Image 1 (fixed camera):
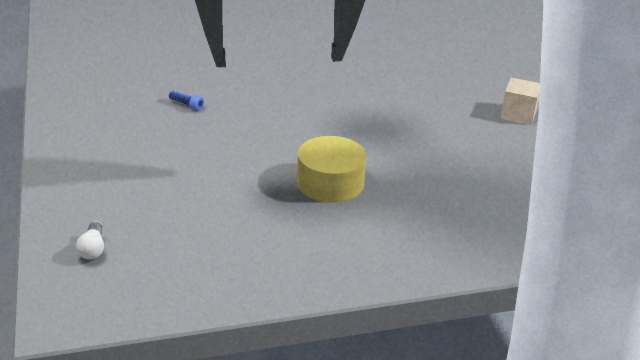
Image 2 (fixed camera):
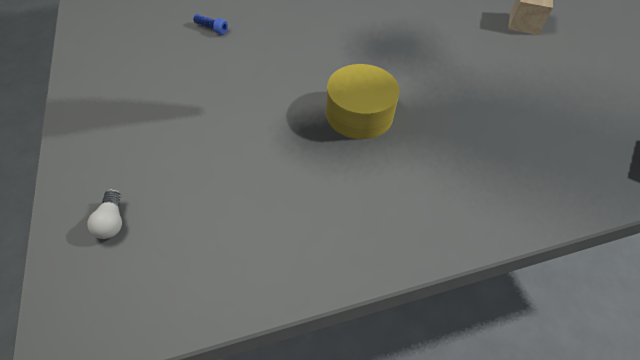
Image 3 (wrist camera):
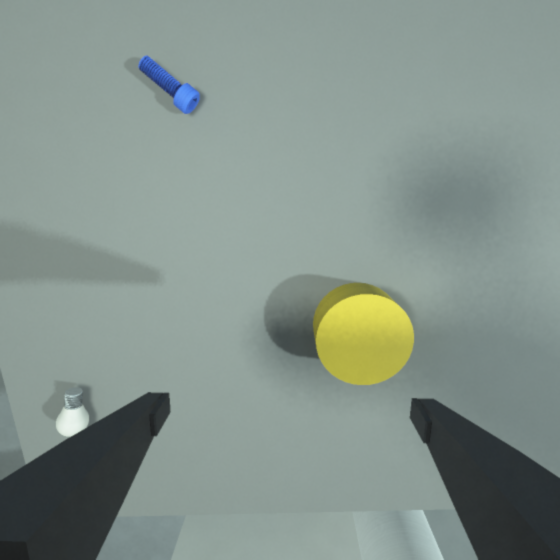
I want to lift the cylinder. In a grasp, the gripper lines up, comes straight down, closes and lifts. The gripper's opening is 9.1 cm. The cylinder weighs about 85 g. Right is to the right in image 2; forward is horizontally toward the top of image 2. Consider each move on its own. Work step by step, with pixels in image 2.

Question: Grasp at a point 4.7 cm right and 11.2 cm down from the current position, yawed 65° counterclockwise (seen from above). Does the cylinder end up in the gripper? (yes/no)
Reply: Open fingertips: [350, 143] and [365, 73]
Their height above the table: 0.9 cm
Way in: clear.
The fingers overlap it by 2.2 cm from their tips.
Width at the pads: 6.1 cm
Once gripped, the pads press on it head-on.
Weight: about 85 g
Center of mass: [361, 101], 0.2 cm horizontally from the middle of where it's gripped
The pads can hold that.
Answer: yes

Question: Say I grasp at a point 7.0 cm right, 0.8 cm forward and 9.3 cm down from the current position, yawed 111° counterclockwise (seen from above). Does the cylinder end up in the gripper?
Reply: Open fingertips: [355, 57] and [420, 116]
Their height above the table: 2.8 cm
Way in: clear.
The fingers overlap it by 0.4 cm from their tips.
They meet a corner or a slope.
That's too steep for friction to hold.
Answer: No

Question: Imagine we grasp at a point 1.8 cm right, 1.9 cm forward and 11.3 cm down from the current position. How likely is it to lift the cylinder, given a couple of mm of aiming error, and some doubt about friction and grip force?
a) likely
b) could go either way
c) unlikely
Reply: Open fingertips: [277, 99] and [372, 85]
Their height above the table: 0.8 cm
Way in: a finger hits the cylinder at [378, 68].
Answer: c

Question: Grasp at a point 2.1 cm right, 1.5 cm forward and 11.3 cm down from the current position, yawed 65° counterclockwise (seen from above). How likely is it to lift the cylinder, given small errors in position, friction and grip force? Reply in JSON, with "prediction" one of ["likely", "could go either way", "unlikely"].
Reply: Open fingertips: [319, 130] and [338, 63]
Their height above the table: 0.8 cm
Way in: clear.
The fingers overlap it by 2.4 cm from their tips.
They only catch its edge, so the first finger pushes it aside.
Answer: {"prediction": "unlikely"}

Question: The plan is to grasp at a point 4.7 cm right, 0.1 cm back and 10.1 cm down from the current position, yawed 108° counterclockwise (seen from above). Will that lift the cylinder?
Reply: Open fingertips: [332, 68] and [389, 131]
Their height above the table: 2.0 cm
Way in: clear.
The fingers overlap it by 1.2 cm from their tips.
Width at the pads: 6.1 cm
Once gripped, the pads press on it head-on.
Weight: about 85 g
Center of mass: [361, 101], 0.2 cm horizontally from the middle of where it's gripped
The pads can hold that.
Answer: Yes.

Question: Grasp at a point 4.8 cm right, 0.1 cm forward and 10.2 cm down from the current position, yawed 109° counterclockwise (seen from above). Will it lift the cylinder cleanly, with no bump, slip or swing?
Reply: Open fingertips: [333, 67] and [392, 129]
Their height above the table: 1.9 cm
Way in: clear.
The fingers overlap it by 1.3 cm from their tips.
Width at the pads: 6.1 cm
Once gripped, the pads press on it head-on.
Weight: about 85 g
Center of mass: [361, 101], 0.0 cm horizontally from the middle of where it's gripped
The pads can hold that.
Answer: Yes.
